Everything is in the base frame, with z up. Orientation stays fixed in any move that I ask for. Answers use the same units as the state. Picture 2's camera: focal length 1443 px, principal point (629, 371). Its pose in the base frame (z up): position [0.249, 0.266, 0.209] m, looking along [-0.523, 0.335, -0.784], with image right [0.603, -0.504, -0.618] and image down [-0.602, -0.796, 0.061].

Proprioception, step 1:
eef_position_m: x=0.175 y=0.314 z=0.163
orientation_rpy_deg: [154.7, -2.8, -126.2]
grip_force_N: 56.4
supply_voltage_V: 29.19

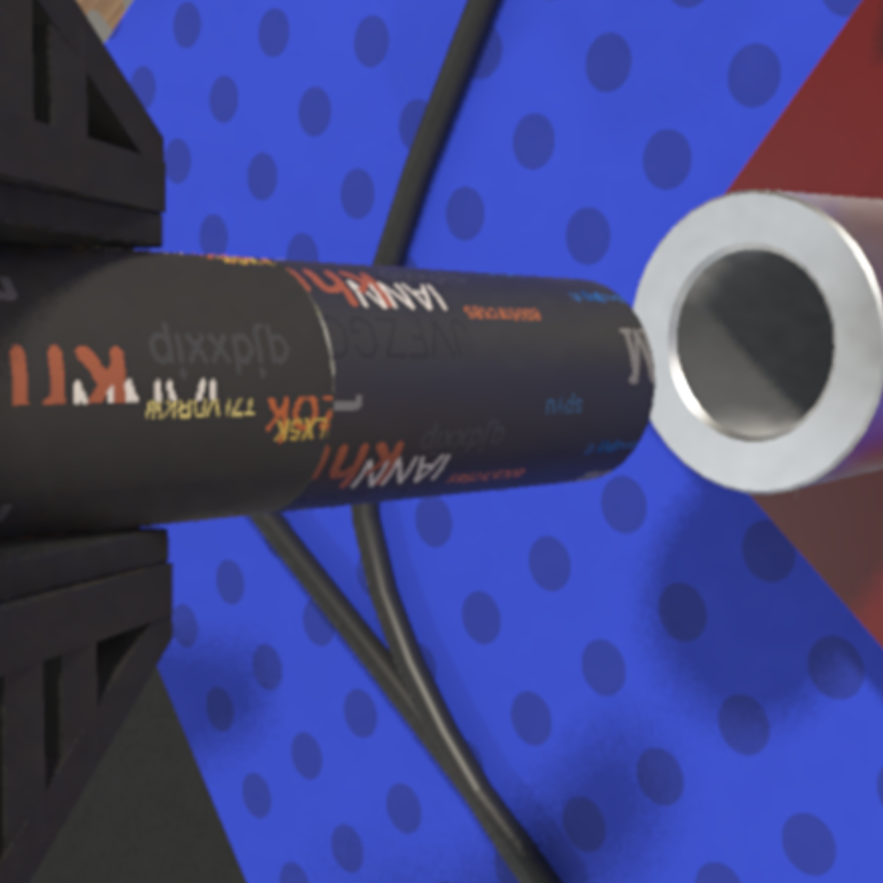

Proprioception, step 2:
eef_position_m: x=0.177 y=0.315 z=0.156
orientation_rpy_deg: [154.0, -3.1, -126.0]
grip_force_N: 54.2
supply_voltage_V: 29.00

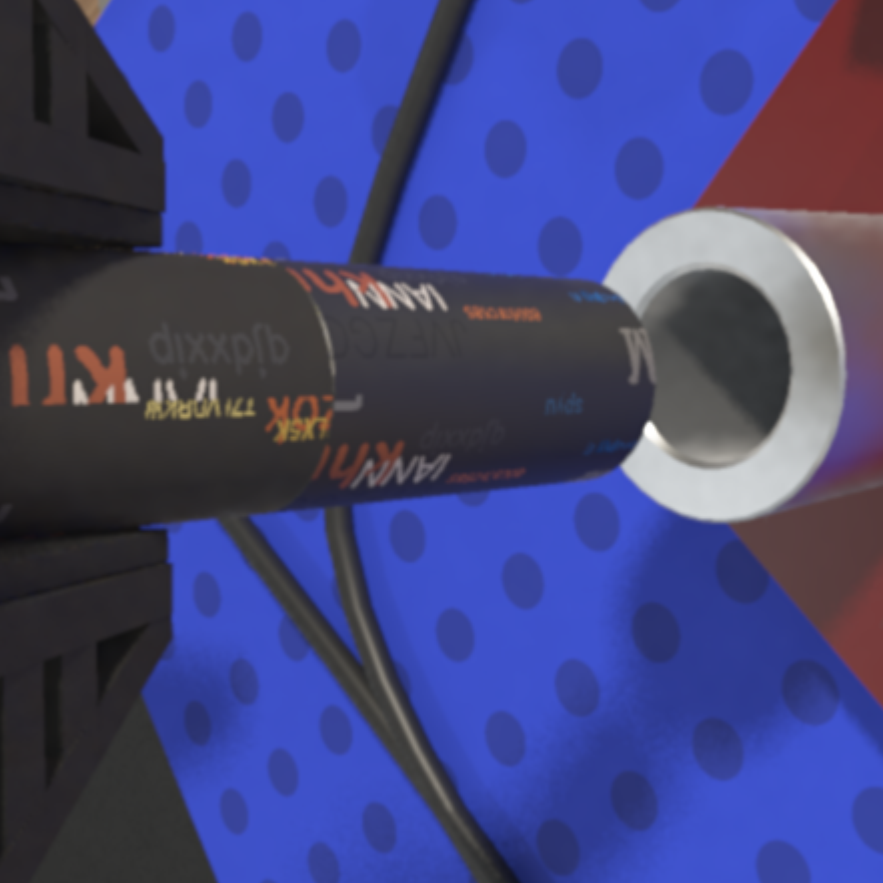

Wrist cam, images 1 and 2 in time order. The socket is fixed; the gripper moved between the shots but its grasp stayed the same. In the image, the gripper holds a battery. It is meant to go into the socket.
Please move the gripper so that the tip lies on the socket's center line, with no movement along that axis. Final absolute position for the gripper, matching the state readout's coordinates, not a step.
x=0.176 y=0.316 z=0.156
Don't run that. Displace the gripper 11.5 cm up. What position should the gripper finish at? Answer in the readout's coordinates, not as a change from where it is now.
x=0.177 y=0.315 z=0.271
